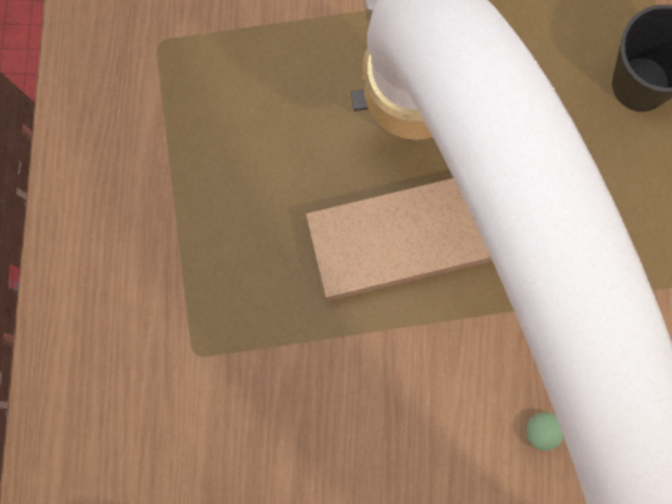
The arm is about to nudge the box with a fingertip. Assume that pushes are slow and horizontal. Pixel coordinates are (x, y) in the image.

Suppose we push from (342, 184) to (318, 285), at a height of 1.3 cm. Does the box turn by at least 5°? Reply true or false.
true
